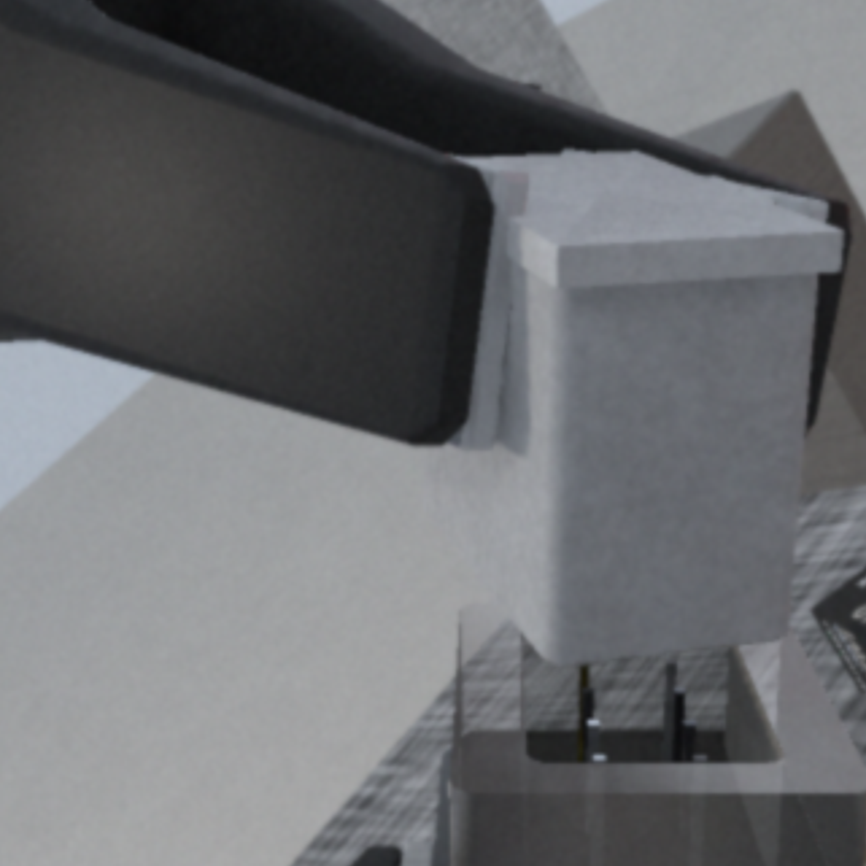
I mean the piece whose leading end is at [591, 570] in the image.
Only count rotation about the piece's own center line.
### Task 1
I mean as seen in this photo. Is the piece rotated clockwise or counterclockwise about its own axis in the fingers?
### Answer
clockwise
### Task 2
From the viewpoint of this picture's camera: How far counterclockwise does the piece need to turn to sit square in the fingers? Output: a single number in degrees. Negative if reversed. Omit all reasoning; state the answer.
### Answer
15.2
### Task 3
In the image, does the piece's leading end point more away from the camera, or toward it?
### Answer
away
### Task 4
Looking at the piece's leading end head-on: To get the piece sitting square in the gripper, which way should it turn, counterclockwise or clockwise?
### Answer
clockwise
